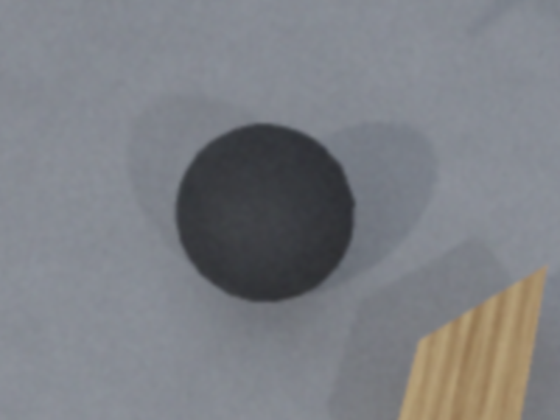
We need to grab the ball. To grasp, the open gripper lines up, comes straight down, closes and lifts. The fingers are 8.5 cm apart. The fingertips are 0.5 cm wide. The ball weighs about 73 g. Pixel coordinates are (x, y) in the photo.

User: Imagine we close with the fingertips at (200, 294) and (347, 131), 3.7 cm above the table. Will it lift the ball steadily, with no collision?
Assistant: Yes
